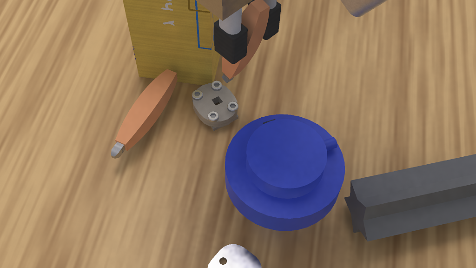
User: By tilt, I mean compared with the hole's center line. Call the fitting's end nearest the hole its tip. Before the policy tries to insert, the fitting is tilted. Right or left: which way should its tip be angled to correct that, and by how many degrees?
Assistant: Right, 14 degrees
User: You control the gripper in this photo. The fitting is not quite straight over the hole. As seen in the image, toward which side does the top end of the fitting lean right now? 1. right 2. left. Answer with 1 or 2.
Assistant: 1
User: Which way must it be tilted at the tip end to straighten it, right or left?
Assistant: right
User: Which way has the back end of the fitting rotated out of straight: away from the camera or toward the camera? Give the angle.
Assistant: Toward the camera, 5°
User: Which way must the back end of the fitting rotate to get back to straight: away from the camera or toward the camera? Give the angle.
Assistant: Away from the camera, 5°
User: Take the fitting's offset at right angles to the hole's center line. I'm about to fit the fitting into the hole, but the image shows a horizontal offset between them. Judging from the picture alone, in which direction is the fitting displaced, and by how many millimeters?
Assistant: Right, 6 mm.
